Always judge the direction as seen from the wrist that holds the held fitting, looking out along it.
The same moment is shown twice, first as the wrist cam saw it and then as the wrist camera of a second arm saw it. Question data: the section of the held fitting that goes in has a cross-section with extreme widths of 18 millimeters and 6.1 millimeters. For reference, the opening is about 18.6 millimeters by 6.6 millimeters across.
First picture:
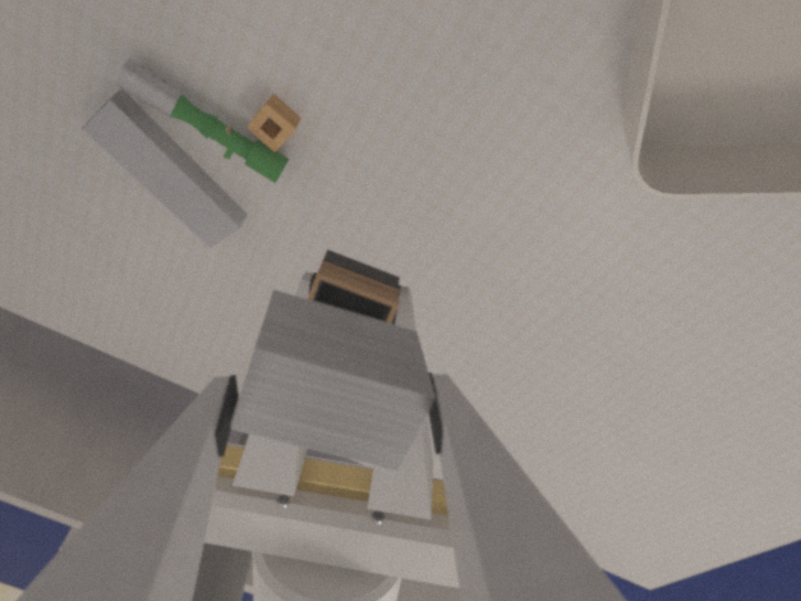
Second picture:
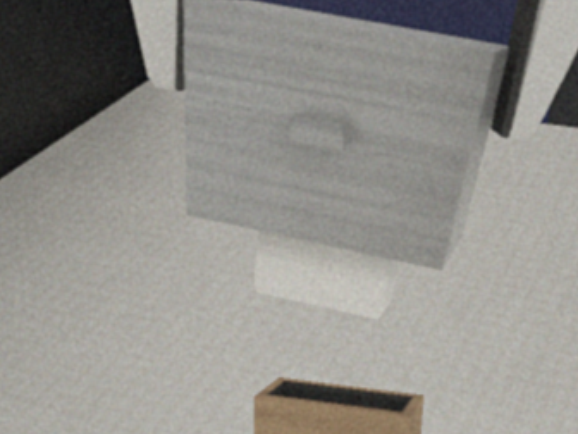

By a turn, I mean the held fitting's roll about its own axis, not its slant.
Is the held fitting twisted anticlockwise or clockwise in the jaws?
clockwise
